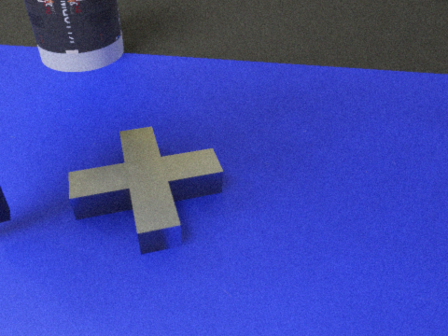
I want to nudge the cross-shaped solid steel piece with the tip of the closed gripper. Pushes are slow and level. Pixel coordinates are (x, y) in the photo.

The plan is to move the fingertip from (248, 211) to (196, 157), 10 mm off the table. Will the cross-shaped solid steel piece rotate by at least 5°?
Yes
